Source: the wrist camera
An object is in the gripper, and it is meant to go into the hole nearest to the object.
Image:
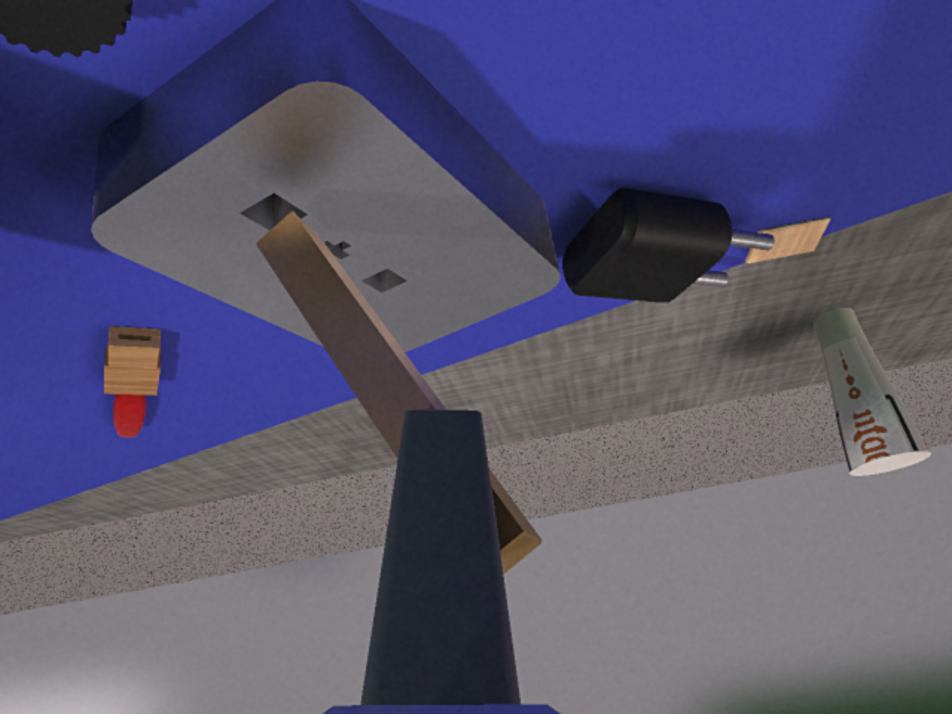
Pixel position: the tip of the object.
[286, 237]
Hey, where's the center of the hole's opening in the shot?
[274, 213]
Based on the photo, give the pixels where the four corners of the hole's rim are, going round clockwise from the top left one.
[239, 213], [274, 192], [308, 214], [274, 233]
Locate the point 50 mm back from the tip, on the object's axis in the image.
[427, 439]
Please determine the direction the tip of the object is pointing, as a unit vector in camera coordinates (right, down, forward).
[-0.54, -0.69, 0.49]
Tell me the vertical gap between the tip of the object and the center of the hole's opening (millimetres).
8.4 mm
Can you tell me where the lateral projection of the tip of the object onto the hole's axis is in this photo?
[275, 250]
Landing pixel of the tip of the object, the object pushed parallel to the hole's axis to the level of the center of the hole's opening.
[285, 200]
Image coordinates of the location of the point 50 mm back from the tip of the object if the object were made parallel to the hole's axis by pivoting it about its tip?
[299, 506]
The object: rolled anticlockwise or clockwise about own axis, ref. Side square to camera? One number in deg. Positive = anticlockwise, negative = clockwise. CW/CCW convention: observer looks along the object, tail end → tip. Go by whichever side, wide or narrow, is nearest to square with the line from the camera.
+11
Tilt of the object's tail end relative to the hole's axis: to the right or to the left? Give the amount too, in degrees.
Right, 22°
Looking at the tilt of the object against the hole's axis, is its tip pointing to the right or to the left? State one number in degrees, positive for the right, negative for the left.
-22
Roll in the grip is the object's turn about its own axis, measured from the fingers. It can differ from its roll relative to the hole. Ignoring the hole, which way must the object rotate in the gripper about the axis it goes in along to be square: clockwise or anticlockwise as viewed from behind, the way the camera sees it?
clockwise
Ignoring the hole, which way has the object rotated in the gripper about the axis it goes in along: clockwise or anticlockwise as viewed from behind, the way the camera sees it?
anticlockwise
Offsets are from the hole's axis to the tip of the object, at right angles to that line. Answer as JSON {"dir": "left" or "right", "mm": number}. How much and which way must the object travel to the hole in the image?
{"dir": "left", "mm": 2.1}
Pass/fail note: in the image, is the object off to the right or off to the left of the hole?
Off to the right
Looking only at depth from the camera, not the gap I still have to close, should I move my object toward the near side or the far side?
Toward the far side.
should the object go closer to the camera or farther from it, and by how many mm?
farther from the camera, 4.1 mm
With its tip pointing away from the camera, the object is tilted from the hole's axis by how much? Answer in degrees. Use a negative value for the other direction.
+15
